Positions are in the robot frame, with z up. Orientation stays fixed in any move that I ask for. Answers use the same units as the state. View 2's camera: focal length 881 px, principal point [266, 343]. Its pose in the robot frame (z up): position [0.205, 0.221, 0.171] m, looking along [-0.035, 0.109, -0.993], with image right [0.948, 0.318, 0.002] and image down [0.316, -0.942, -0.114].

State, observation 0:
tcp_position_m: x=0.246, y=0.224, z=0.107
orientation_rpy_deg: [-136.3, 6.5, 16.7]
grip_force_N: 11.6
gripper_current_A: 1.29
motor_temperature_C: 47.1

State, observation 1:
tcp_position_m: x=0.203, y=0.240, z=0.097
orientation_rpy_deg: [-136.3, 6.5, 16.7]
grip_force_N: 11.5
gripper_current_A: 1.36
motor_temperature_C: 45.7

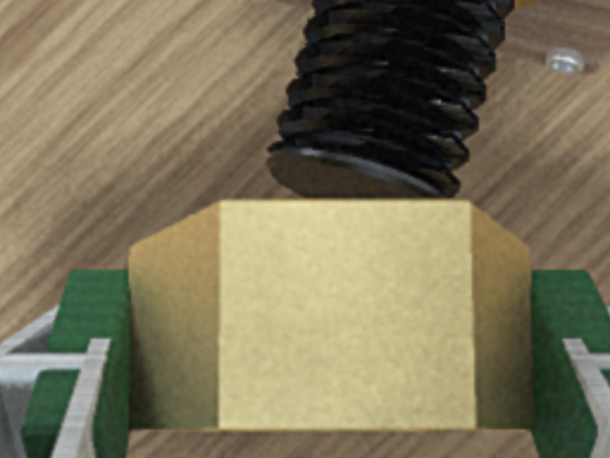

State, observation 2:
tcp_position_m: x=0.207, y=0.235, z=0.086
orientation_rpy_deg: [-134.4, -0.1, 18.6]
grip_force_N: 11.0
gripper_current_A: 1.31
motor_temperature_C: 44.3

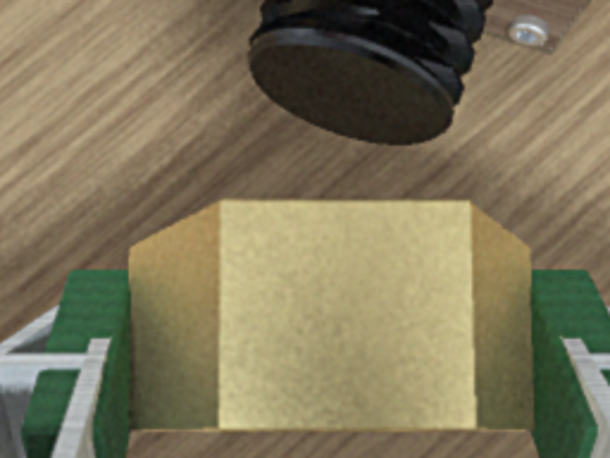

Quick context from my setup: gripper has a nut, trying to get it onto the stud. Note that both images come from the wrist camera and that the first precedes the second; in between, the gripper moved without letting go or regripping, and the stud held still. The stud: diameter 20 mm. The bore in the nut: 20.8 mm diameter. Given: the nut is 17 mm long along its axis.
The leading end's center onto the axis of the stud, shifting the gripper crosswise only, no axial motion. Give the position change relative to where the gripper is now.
x=-0.003, y=0.000, z=0.004
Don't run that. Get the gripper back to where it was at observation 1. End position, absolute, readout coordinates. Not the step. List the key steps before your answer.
Now at x=0.207, y=0.235, z=0.086
Move by x=-0.004, y=0.005, z=0.011
x: 0.207 - 0.004 = 0.203
y: 0.235 + 0.005 = 0.240
z: 0.086 + 0.011 = 0.097
Final answer: x=0.203, y=0.240, z=0.097
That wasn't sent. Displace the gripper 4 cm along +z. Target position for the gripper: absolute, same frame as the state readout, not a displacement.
x=0.207, y=0.235, z=0.126
